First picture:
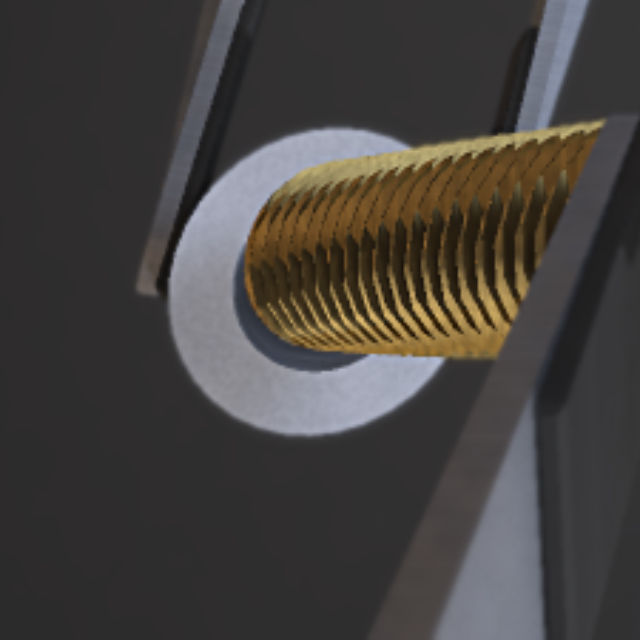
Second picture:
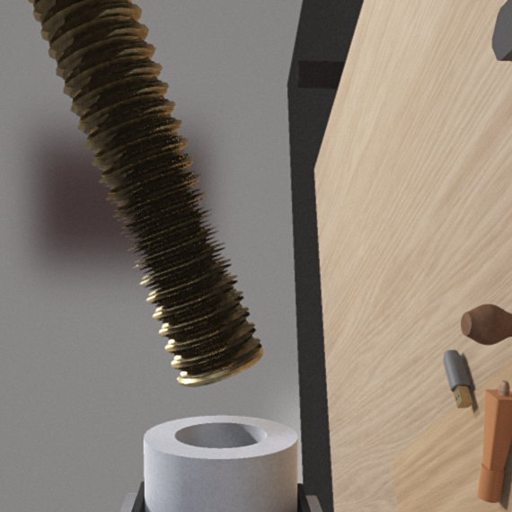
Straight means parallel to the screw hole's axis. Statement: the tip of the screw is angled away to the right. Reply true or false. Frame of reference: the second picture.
true

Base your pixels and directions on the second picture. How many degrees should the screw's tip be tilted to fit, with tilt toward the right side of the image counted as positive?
-20°

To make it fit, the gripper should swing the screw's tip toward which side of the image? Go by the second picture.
Left

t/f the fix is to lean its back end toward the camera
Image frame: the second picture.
false

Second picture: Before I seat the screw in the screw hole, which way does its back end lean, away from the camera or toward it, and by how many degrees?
Toward the camera, by 5 degrees.

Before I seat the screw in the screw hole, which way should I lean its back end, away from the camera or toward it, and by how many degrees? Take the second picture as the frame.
Away from the camera, by 5 degrees.

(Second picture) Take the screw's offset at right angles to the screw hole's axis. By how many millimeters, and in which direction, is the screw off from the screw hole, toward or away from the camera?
2.6 mm toward the camera

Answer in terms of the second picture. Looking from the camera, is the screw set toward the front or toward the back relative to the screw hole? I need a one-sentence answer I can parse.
It is set toward the front.
